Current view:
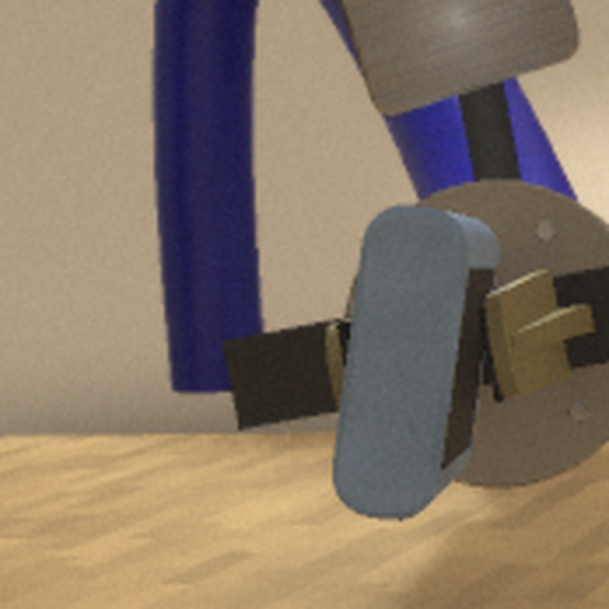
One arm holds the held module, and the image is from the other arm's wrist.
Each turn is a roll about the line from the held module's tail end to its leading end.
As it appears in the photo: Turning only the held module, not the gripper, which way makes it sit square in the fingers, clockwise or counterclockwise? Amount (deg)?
counterclockwise, 19°
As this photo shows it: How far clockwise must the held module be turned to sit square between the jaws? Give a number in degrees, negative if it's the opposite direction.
-19
